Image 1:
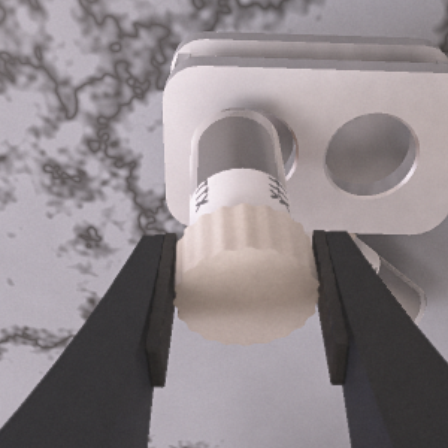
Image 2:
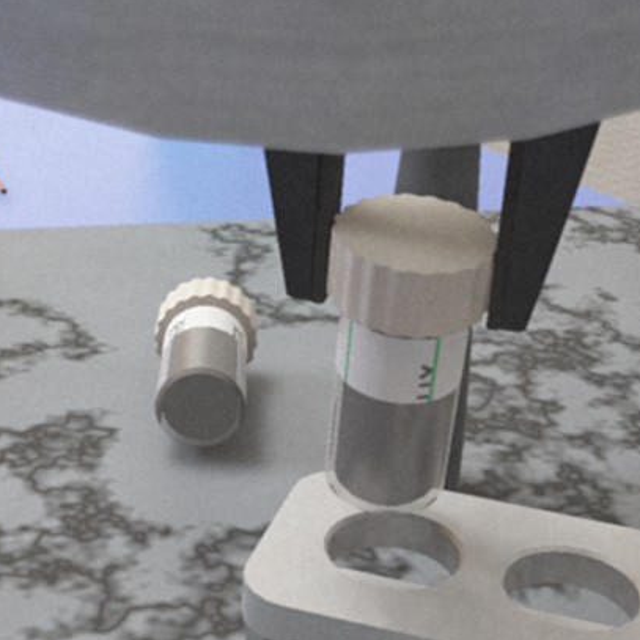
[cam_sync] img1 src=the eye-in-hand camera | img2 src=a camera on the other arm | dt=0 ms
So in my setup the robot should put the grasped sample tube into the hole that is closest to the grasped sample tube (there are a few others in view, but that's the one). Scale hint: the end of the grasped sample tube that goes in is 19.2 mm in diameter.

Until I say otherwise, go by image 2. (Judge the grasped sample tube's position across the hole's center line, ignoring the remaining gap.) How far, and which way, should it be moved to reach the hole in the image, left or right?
2.8 mm right
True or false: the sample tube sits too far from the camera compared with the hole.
True
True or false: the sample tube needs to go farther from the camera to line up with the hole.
False
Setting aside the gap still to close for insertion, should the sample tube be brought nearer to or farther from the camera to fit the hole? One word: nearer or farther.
nearer
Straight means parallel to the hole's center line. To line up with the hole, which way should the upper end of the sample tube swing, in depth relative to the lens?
Away from the lens
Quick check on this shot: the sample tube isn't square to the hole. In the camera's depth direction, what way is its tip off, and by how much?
Away from the camera, 9°
